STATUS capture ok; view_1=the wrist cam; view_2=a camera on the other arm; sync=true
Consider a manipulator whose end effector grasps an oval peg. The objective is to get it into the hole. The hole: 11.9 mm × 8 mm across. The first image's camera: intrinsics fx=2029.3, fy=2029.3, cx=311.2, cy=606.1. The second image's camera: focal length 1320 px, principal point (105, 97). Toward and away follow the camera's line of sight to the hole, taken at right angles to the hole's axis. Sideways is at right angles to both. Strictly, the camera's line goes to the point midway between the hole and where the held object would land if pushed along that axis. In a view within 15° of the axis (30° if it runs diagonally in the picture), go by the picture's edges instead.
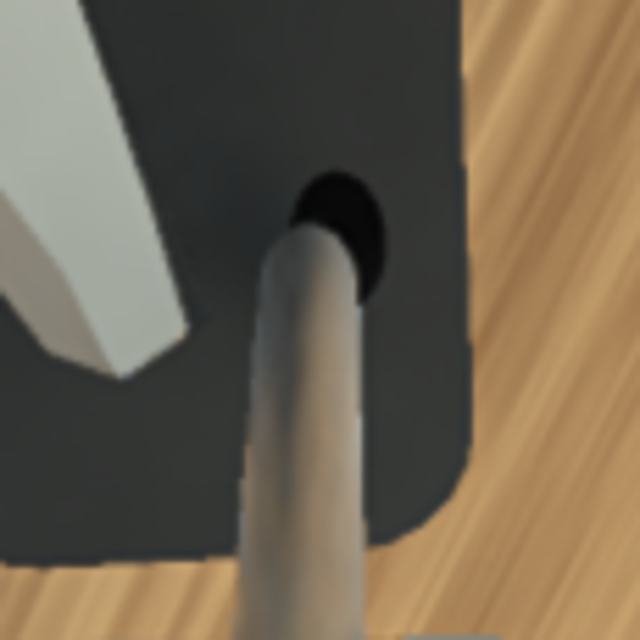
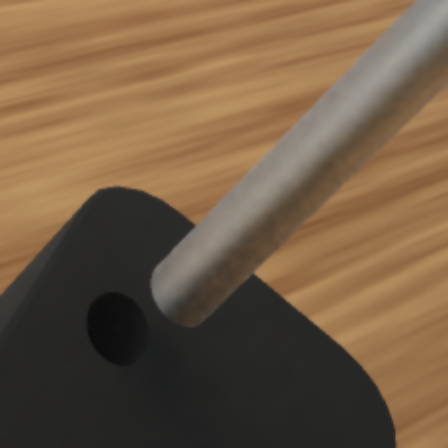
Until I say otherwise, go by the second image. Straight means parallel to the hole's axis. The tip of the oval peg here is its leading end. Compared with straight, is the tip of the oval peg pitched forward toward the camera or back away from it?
The tip is pitched forward toward the camera.

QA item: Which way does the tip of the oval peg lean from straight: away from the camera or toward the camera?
The tip leans 3° toward the camera.

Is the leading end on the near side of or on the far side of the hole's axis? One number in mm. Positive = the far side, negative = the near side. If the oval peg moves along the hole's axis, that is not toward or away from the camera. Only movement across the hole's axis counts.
2.2

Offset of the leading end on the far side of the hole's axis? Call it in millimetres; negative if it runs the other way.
2.2

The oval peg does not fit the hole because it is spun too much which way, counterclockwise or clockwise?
clockwise

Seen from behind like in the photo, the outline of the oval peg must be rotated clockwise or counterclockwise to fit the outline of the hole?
counterclockwise

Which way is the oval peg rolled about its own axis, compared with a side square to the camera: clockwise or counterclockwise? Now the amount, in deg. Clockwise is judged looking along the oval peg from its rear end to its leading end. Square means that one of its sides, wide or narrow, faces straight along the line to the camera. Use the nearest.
Counterclockwise, 9°
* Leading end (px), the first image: (308, 295)
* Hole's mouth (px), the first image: (338, 241)
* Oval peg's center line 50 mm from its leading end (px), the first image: (298, 629)
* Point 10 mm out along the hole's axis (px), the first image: (338, 282)
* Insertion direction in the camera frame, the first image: [0.01, -0.47, 0.88]
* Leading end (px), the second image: (180, 292)
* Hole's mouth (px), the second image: (118, 327)
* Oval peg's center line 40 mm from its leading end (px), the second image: (435, 38)
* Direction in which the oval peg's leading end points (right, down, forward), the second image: [-0.59, 0.68, 0.44]
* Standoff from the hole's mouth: 7.8 mm
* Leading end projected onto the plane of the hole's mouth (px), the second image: (139, 333)
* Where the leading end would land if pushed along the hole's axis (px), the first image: (309, 263)
